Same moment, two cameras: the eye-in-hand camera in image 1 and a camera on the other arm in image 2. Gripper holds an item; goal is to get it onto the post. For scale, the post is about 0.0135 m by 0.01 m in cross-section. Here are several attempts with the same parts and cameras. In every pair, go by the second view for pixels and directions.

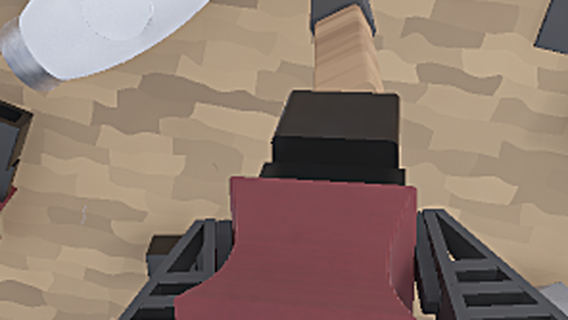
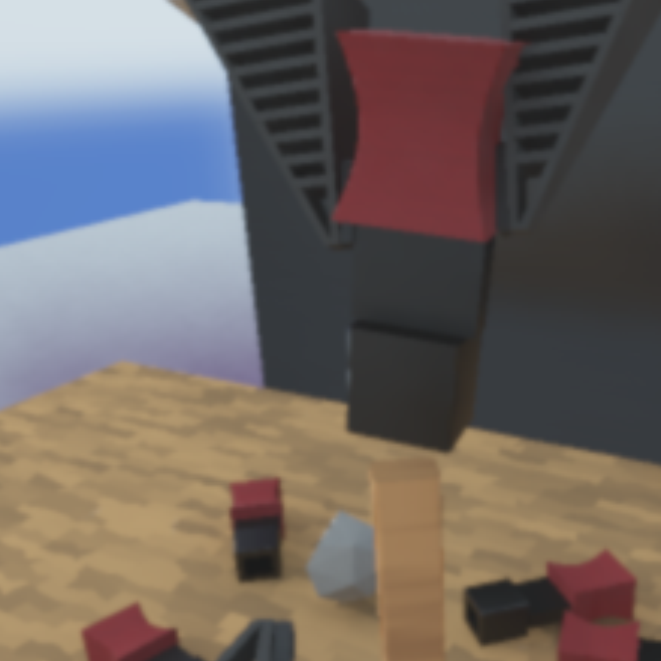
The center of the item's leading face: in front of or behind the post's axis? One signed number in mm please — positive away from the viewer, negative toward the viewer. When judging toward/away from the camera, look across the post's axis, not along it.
-0.8

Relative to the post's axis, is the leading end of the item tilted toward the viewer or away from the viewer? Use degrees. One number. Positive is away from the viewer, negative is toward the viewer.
2

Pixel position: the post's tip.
(404, 469)

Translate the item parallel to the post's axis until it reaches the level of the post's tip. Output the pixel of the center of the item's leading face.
(412, 471)

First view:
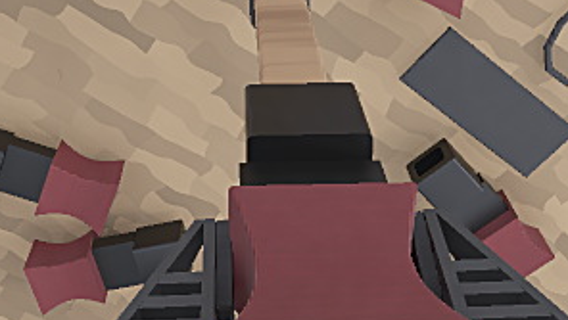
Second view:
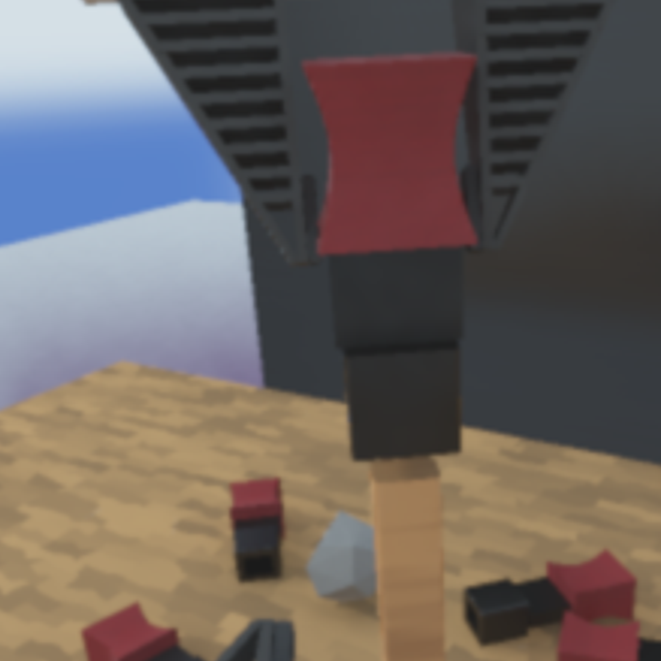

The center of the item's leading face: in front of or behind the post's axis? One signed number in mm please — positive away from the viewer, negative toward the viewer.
0.0

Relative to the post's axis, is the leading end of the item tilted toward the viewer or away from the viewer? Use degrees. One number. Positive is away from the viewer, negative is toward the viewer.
1

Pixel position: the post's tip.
(404, 469)

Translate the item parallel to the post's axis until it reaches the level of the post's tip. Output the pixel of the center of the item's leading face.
(404, 469)
